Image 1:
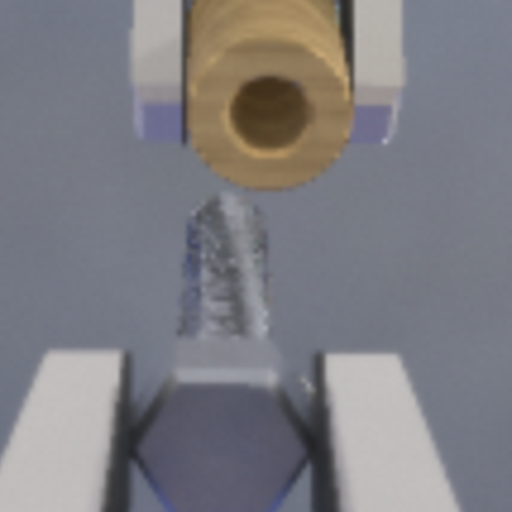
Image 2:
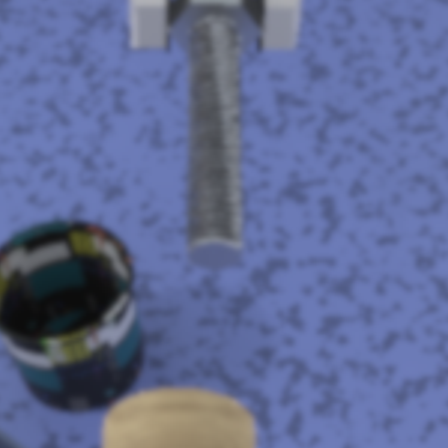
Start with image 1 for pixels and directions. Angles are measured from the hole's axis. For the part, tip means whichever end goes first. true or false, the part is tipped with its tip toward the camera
false
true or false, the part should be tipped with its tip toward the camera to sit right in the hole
true
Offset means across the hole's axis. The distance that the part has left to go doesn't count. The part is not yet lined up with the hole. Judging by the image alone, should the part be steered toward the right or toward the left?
Toward the right
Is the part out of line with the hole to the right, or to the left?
left
